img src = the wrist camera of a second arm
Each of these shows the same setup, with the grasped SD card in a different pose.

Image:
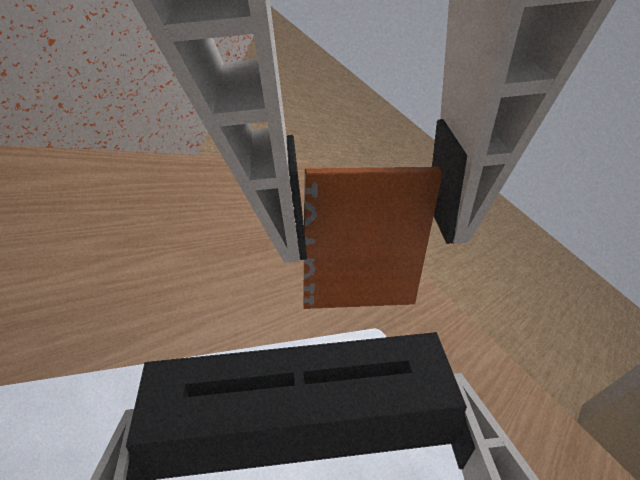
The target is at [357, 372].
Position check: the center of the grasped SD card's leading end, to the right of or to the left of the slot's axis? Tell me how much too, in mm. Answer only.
left, 0.4 mm
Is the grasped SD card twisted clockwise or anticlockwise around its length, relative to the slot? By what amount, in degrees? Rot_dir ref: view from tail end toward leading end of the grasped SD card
clockwise, 1.3°
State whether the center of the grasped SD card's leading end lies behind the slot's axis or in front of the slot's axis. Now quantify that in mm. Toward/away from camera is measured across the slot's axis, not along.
behind, 3.0 mm
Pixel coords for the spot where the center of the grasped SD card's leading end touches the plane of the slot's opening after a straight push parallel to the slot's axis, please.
[356, 361]
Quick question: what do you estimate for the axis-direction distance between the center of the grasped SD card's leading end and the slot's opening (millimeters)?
20.0 mm

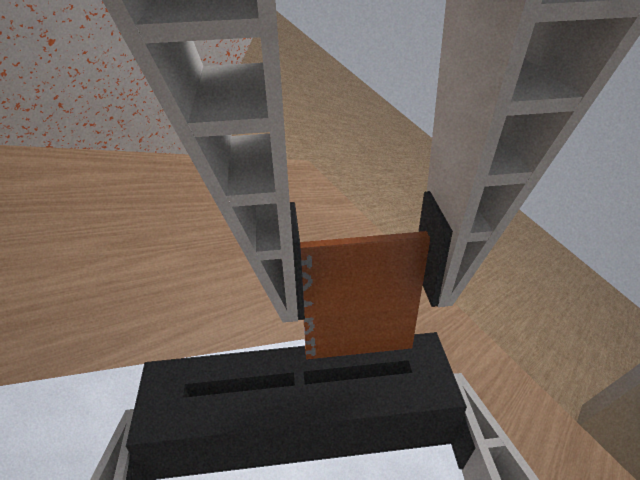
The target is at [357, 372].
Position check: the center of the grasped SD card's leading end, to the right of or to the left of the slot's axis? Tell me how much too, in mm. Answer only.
0.0 mm
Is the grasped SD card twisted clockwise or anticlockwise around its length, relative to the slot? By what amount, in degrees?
0.0°
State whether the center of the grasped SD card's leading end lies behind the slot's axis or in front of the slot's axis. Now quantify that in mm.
0.0 mm
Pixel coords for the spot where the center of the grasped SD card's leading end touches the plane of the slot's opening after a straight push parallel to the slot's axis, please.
[357, 372]
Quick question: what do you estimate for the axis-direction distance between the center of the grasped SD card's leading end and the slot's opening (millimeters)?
8.0 mm

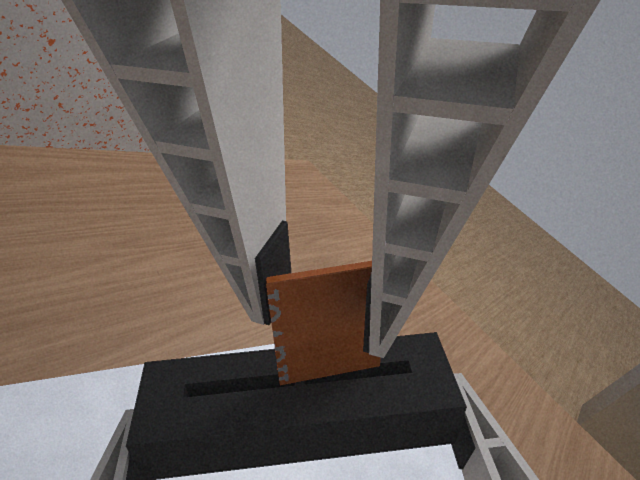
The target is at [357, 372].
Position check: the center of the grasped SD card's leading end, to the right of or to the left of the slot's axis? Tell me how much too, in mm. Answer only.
left, 6.6 mm
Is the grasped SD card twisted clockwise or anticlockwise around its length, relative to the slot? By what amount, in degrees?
anticlockwise, 5.3°
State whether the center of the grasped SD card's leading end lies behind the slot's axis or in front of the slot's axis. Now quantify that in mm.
in front, 0.5 mm
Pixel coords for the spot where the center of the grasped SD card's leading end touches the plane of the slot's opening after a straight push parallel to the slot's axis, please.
[329, 372]
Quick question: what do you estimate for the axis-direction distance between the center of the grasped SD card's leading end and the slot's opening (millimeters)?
0.2 mm

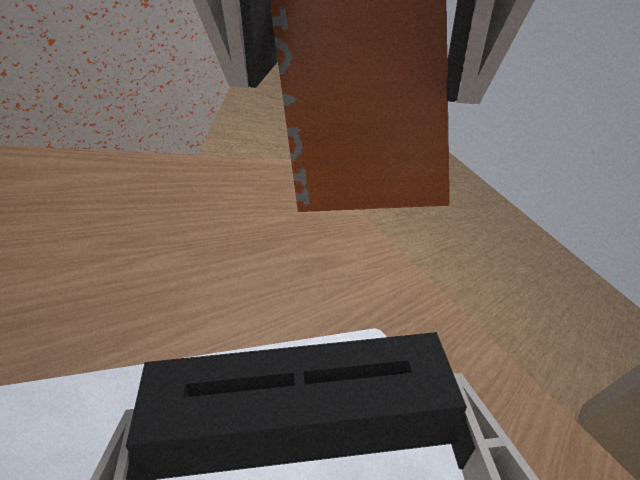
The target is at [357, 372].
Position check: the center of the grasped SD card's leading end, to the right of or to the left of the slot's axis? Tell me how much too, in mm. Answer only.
right, 0.9 mm
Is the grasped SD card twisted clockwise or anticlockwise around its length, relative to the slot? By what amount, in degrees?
clockwise, 18.1°
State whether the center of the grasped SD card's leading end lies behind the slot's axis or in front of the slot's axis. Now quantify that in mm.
in front, 4.8 mm
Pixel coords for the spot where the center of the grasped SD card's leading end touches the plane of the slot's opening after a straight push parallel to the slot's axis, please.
[360, 390]
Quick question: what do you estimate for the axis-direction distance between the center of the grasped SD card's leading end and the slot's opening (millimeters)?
50.4 mm

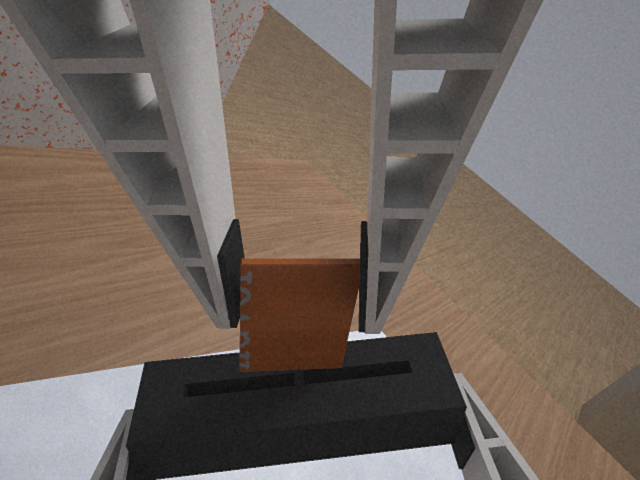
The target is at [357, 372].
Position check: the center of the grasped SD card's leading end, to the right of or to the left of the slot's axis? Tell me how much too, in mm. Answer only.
left, 15.7 mm
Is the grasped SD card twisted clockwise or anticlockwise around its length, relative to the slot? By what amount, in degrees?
anticlockwise, 1.3°
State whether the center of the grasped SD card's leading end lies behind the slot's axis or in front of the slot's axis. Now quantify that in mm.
behind, 0.6 mm
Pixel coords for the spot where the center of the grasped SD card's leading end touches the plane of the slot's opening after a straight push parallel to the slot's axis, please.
[291, 371]
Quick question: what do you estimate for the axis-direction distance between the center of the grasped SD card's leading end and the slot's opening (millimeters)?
1.8 mm

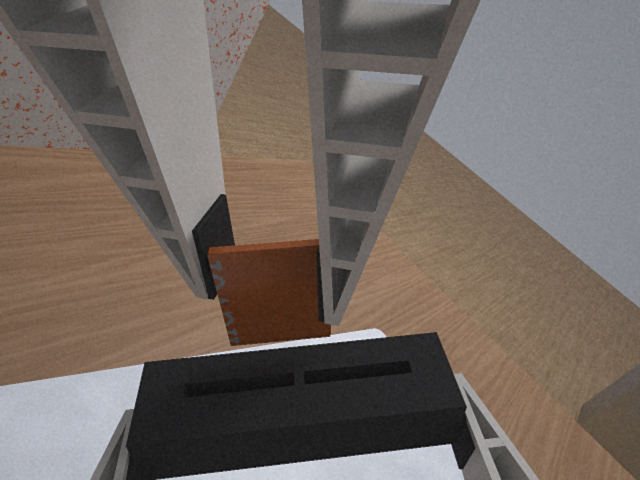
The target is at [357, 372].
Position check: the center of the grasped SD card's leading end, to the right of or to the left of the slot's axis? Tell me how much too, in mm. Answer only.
left, 18.1 mm
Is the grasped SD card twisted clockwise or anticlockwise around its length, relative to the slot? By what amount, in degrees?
clockwise, 0.3°
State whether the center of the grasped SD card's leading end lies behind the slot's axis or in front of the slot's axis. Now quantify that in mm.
behind, 7.1 mm
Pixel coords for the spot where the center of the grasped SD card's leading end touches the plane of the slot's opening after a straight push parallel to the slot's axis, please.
[282, 350]
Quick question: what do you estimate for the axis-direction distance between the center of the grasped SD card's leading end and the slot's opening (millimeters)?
4.7 mm

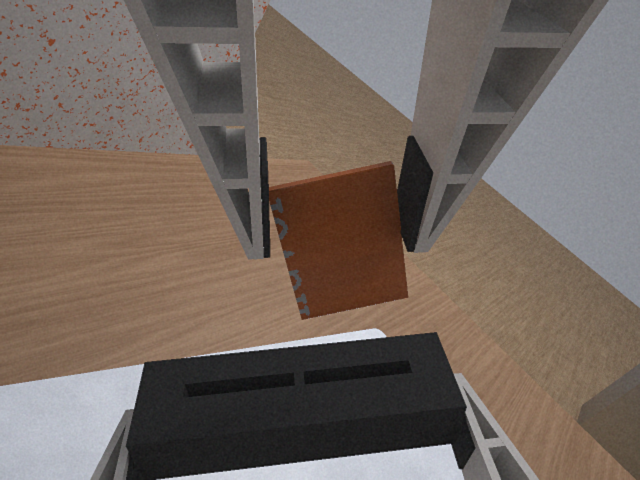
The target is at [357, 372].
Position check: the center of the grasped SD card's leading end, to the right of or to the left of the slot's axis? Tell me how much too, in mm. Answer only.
left, 1.4 mm
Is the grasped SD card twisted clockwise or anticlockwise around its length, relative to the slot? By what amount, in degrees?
0.0°
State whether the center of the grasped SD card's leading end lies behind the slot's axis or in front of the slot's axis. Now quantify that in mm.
behind, 5.0 mm
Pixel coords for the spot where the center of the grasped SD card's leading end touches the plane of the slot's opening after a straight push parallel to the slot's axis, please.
[352, 354]
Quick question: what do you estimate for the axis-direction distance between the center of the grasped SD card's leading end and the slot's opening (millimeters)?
17.0 mm

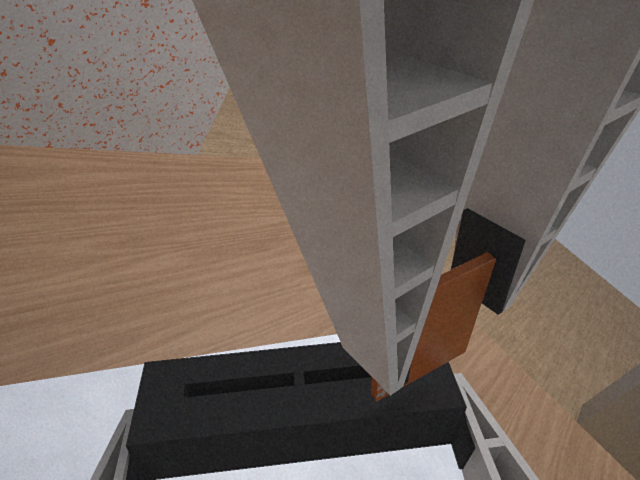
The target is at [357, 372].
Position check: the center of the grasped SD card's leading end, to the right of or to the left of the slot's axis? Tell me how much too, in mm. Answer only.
right, 13.8 mm
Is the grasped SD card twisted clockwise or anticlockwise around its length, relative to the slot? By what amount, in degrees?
anticlockwise, 21.2°
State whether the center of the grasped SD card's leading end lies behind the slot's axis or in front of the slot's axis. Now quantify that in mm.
in front, 1.3 mm
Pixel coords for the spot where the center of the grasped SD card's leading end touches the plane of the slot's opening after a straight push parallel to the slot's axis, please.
[416, 386]
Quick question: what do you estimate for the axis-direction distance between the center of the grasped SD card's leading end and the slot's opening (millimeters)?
5.3 mm
